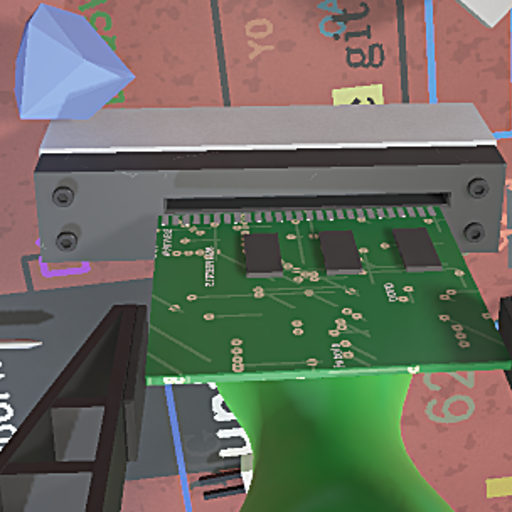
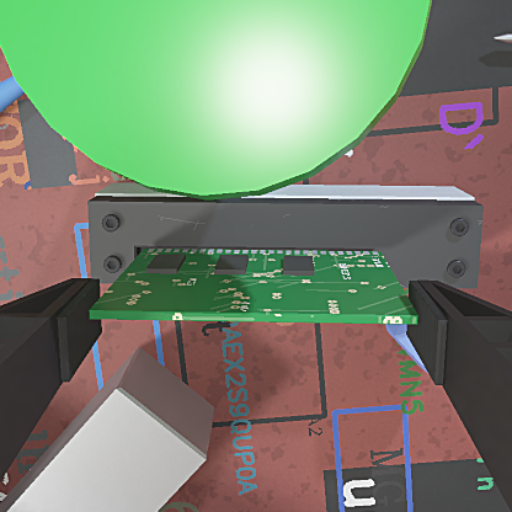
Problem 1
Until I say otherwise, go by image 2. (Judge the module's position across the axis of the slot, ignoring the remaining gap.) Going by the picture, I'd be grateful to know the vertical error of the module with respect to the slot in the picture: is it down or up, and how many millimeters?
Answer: Up, 1 mm
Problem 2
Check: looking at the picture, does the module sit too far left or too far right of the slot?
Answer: Too far right
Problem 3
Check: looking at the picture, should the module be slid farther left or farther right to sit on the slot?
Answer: Farther left
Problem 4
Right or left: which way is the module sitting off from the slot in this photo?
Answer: right
